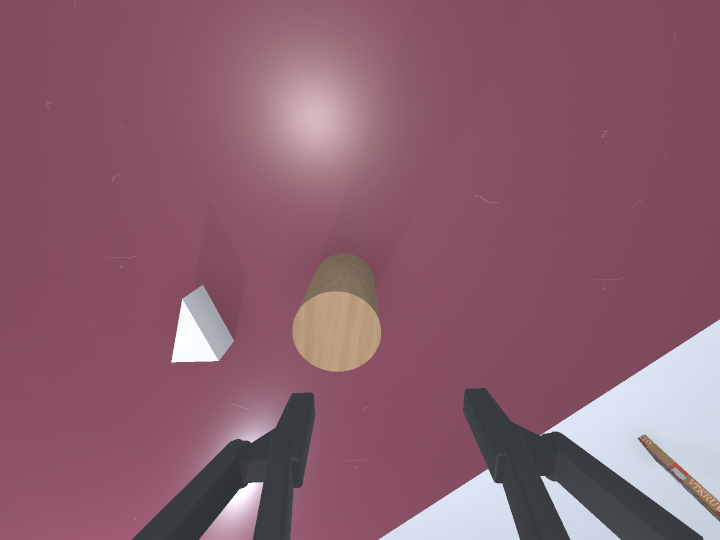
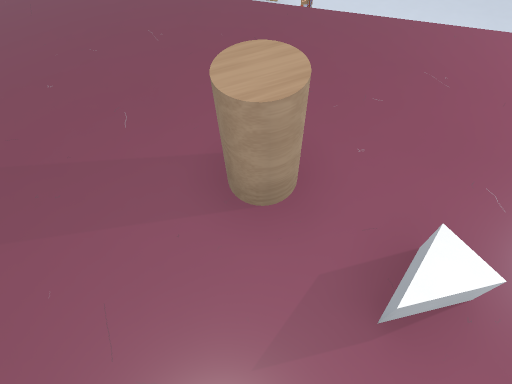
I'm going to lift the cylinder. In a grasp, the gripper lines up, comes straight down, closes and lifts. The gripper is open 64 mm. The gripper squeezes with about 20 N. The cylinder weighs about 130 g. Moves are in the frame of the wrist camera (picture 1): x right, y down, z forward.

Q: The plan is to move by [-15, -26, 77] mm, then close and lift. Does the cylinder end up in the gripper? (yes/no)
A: no

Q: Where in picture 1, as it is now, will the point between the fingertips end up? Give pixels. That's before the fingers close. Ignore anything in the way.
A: [356, 316]

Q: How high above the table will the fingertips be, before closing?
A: 73 mm
